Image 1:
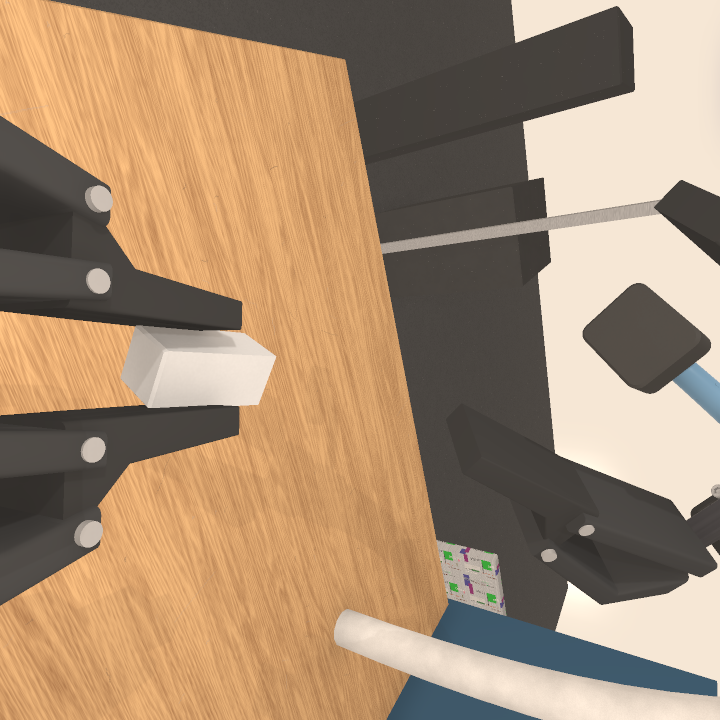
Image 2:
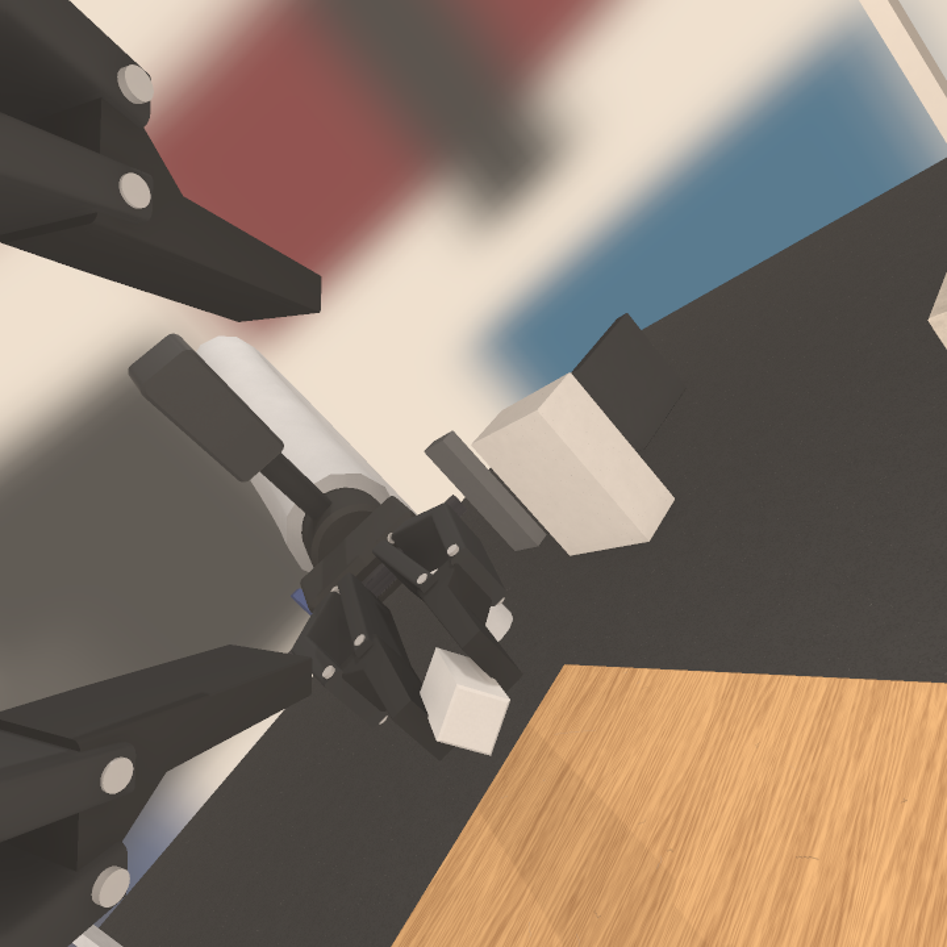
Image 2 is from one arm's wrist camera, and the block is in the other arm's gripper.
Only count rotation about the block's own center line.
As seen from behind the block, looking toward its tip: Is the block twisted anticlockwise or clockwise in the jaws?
Clockwise
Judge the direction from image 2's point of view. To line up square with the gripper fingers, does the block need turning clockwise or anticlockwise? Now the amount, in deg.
27° clockwise
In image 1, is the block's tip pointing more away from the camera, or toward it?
Away
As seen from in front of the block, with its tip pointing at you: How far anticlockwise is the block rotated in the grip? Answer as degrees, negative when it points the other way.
27
